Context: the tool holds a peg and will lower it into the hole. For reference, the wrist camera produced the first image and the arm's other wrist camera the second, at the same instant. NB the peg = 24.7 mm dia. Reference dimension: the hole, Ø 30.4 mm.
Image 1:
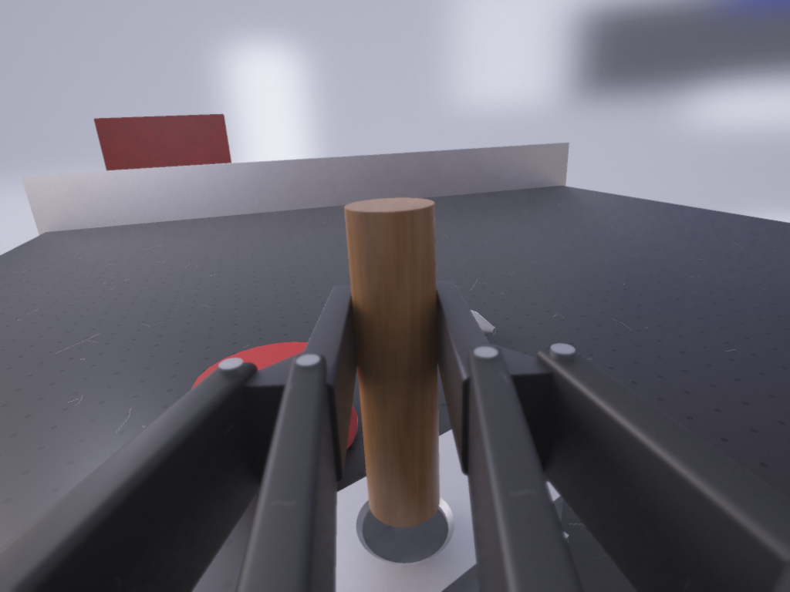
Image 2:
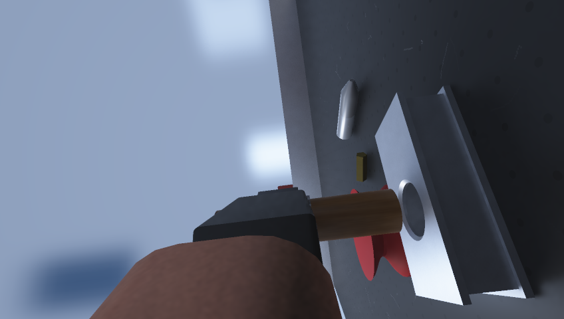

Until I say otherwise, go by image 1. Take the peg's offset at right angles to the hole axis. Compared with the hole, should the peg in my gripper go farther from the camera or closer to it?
It should go closer to the camera.
